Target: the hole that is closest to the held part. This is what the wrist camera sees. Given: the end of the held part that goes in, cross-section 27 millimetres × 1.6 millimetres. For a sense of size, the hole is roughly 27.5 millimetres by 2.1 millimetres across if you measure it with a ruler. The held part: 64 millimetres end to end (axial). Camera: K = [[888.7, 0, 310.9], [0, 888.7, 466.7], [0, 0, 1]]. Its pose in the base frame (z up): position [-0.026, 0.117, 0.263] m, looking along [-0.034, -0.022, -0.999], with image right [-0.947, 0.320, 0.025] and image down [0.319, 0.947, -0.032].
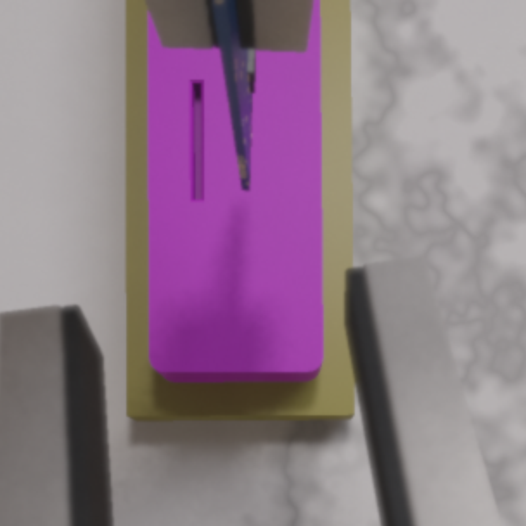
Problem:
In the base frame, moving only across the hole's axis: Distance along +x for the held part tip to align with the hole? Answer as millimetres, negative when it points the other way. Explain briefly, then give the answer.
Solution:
Move right ≈ -11.2 mm, along [-0.99, 0.14, 0.00]
Move to the far side ≈ 14.6 mm, along [-0.14, -0.99, 0.00]
x: -11.2 × -0.99 + 14.6 × -0.14 = 9.0 mm
So: 9.0
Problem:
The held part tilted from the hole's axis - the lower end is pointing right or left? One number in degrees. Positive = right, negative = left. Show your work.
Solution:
Lower end at [247, 120]
30 mm back along its center line: [238, 38]
If it were straight, that would be at [238, 38]
The difference has a component of 0.0 px left
At about 6.47 px/mm, that's 0.0 / 6.47 = 0.0 mm
Its upper end leans asin(0.0 / 30) = 0° that way
So: 0
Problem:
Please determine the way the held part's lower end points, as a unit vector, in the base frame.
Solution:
[0.00, 0.00, -1.00]
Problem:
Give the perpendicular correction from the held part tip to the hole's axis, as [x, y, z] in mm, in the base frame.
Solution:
[9.1, -16.0, 0.0]
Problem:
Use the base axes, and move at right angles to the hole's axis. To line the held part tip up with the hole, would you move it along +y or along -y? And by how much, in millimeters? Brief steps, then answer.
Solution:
Move right ≈ -11.2 mm, along [-0.99, 0.14, 0.00]
Move to the far side ≈ 14.6 mm, along [-0.14, -0.99, 0.00]
y: -11.2 × 0.14 + 14.6 × -0.99 = -16.0 mm
So: -y, 16.0 mm
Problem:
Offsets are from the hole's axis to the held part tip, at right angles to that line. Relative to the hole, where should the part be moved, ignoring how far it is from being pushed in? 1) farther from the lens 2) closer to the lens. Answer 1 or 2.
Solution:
1
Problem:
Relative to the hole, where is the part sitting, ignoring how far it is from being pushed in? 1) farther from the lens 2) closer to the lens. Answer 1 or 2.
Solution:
2
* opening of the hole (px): [196, 140]
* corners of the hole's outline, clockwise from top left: [192, 82], [201, 82], [201, 198], [192, 198]
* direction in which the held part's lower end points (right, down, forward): [-0.03, 0.03, 1.00]
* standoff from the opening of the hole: 40.1 mm
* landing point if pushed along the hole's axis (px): [255, 192]
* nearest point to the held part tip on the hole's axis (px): [174, 55]
